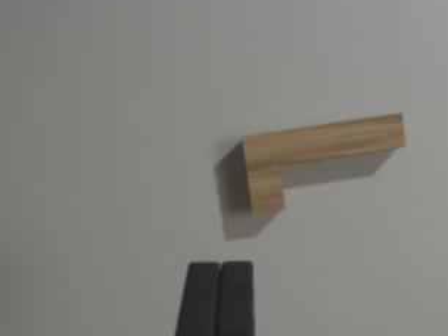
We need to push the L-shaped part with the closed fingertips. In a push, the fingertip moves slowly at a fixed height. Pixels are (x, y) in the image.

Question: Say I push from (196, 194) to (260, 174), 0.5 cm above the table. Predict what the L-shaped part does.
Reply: It slides along with almost no turn.
